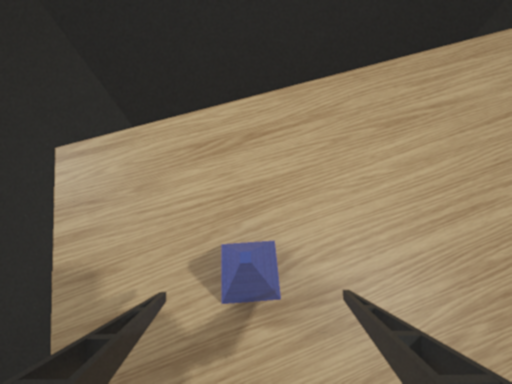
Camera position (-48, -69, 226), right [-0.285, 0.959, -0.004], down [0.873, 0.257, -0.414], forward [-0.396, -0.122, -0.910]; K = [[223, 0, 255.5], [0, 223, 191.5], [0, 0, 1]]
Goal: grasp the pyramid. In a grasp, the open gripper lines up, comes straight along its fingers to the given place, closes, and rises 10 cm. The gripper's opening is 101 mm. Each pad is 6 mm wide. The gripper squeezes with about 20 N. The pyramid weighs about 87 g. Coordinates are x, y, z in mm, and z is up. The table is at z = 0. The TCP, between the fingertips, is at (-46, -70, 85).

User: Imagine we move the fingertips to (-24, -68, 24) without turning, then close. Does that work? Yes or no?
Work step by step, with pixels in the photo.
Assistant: Open fingertips: (185, 326) and (314, 324)
Their height above the table: 24 mm
Way in: clear.
Between the pads: nothing. They close 24 mm to the side of it.
Answer: No

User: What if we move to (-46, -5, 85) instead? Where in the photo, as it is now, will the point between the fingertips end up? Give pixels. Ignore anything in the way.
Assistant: (370, 333)
